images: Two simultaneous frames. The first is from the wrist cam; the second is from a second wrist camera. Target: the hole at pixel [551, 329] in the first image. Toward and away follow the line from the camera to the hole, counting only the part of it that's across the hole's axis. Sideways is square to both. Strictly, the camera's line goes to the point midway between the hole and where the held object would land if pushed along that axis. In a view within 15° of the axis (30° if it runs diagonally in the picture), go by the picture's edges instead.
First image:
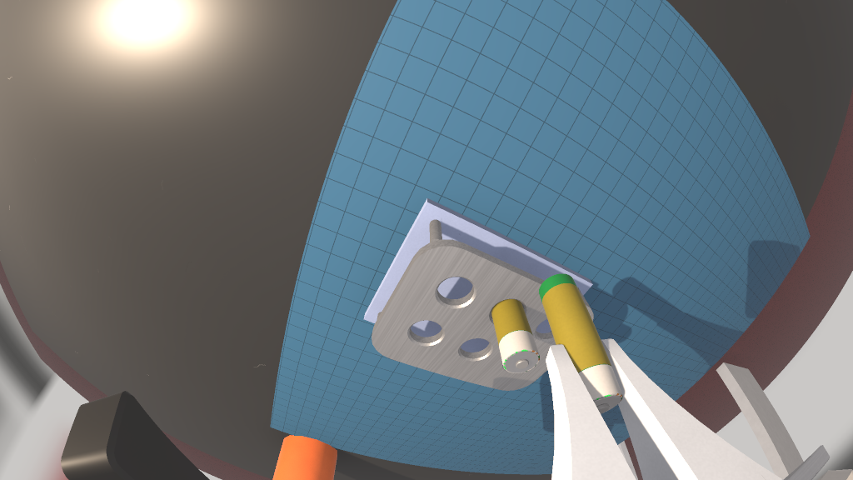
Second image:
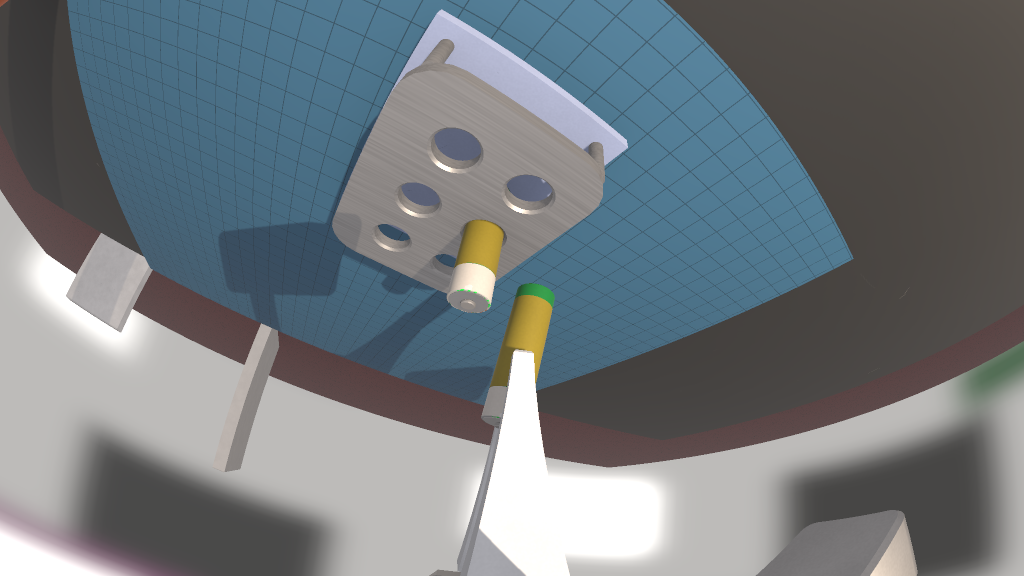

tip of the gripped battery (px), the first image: [556, 287]
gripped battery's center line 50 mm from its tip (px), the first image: [600, 407]
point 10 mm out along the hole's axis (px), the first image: [557, 345]
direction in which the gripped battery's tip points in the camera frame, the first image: [0.00, -0.58, 0.81]
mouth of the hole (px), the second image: [449, 266]
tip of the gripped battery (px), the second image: [536, 293]
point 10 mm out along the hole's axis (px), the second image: [444, 287]
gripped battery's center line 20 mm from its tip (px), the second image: [524, 341]
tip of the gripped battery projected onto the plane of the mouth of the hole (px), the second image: [538, 268]
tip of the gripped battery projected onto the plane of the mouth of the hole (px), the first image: [547, 269]

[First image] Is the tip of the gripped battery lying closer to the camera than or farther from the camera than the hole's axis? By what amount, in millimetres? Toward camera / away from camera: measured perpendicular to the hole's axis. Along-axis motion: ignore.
closer, 35.3 mm

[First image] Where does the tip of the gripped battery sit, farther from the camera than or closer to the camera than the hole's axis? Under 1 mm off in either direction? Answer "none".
closer

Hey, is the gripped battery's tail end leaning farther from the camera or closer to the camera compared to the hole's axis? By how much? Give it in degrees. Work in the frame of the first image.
farther, 5 degrees

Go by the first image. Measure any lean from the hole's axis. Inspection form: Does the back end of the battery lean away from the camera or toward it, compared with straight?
The back end leans 5° away from the camera.

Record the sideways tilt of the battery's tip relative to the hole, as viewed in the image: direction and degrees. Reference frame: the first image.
Right, 3°

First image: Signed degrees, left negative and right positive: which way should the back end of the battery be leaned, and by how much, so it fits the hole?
+3°

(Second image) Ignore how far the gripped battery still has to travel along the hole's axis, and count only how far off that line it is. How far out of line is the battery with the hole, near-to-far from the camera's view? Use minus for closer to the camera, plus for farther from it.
-10.6 mm

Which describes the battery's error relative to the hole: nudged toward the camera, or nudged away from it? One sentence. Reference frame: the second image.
It's nudged toward the camera.
